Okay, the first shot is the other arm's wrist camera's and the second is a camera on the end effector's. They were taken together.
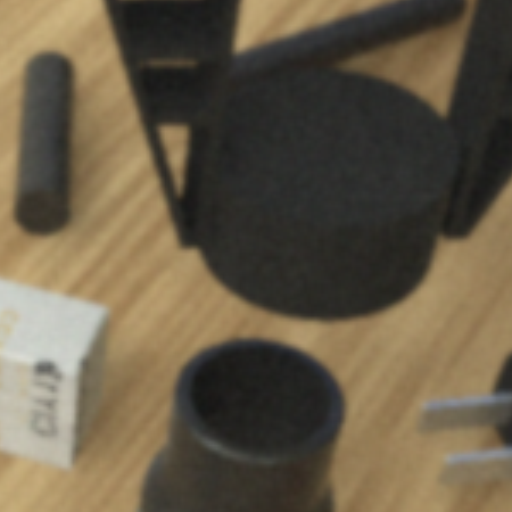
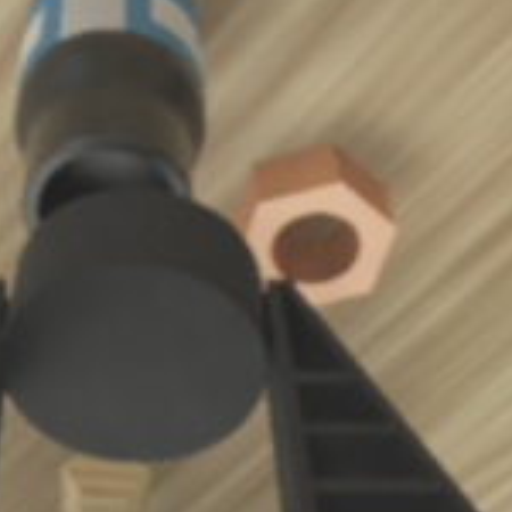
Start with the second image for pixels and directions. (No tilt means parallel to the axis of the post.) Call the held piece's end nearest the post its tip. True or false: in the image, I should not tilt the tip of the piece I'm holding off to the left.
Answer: False

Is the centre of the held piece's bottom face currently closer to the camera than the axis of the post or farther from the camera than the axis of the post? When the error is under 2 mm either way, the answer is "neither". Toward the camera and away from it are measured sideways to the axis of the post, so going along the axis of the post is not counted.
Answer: Closer

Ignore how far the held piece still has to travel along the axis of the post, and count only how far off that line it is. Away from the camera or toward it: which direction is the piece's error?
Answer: Toward the camera.
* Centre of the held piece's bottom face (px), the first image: [314, 241]
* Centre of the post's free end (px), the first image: [260, 396]
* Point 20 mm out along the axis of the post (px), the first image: [284, 282]
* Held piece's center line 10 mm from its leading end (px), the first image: [325, 175]
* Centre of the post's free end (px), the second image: [107, 211]
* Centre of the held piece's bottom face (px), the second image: [138, 289]
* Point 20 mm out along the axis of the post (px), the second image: [104, 305]
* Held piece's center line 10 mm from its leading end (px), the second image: [134, 344]
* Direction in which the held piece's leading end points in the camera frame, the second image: [0.05, -0.64, 0.77]
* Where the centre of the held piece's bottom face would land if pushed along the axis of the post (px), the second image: [138, 183]
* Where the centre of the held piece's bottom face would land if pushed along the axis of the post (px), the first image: [284, 371]

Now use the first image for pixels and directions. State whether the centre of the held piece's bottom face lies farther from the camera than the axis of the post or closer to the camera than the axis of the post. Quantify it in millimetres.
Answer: Farther, 5.7 mm

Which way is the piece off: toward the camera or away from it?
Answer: Away from the camera, 5.7 mm.
